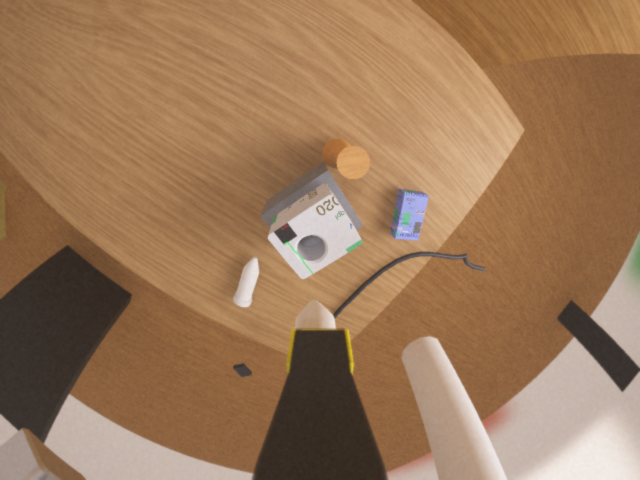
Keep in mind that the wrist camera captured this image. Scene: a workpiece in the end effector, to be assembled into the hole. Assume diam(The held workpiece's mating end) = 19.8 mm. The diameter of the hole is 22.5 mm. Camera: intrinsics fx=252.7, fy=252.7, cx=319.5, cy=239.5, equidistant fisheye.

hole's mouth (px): [311, 249]
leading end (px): [314, 303]
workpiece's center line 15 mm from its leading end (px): [314, 319]
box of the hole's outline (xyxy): [296, 236, 325, 262]
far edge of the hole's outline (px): [312, 262]
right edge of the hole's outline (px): [325, 247]
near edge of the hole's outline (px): [310, 236]
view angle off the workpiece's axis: 34 degrees
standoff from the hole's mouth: 61.3 mm
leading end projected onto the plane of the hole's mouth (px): [309, 253]
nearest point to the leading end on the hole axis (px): [317, 297]
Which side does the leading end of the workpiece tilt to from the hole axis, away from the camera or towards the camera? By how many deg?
away, 4 degrees
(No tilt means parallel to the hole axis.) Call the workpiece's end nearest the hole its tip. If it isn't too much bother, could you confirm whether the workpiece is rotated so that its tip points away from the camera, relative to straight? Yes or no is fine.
Yes
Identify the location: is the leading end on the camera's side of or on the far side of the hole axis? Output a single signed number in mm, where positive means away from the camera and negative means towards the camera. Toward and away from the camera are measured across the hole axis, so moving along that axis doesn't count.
3.6
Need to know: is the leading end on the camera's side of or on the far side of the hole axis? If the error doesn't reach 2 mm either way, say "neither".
far side
